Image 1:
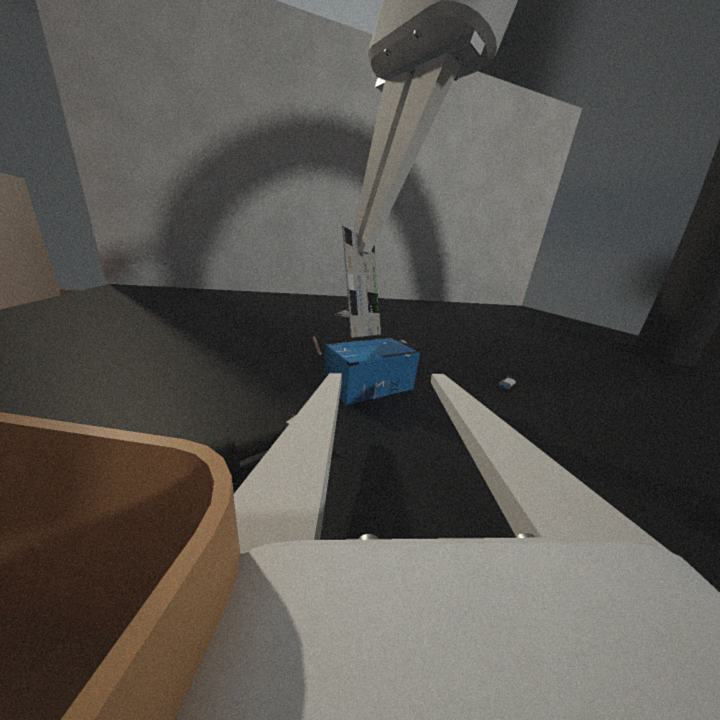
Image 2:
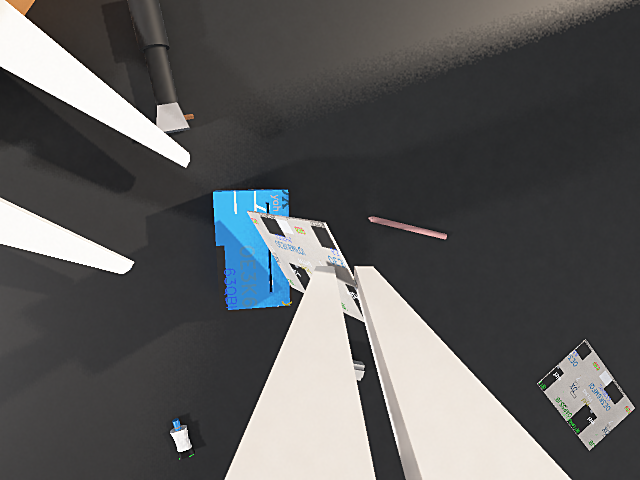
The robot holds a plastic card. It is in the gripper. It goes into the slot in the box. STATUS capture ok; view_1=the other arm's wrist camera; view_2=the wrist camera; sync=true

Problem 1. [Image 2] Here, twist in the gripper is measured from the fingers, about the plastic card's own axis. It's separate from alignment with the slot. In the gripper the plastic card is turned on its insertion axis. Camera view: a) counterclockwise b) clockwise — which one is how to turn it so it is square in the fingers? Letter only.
b
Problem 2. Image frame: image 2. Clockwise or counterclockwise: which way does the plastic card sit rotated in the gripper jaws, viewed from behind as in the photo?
Counterclockwise
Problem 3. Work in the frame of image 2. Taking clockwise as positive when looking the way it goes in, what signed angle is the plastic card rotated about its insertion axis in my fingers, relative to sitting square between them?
-31.5°
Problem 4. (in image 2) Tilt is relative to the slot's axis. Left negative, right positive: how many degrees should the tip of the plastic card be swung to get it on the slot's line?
18.3°
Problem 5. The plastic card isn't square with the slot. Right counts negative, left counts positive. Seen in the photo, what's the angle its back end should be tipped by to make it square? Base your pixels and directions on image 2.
18.3°
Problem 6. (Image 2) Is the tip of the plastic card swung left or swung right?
It's swung left.
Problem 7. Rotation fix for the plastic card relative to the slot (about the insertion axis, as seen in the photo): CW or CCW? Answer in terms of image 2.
CW
